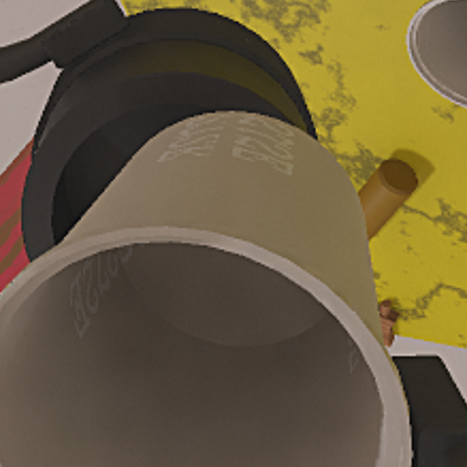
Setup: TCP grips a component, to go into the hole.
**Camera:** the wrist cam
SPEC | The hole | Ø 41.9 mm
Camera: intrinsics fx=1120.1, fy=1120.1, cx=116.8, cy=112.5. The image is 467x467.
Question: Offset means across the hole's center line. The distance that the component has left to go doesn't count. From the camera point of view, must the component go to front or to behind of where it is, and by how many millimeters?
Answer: To behind, 3.5 mm
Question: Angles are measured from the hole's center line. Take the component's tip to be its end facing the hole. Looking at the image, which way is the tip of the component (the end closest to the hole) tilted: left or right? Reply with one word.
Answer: right
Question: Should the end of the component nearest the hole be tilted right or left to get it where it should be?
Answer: left
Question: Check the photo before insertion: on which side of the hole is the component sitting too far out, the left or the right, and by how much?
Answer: The right, 9.8 mm
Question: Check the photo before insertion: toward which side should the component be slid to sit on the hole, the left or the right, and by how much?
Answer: The left, 9.8 mm
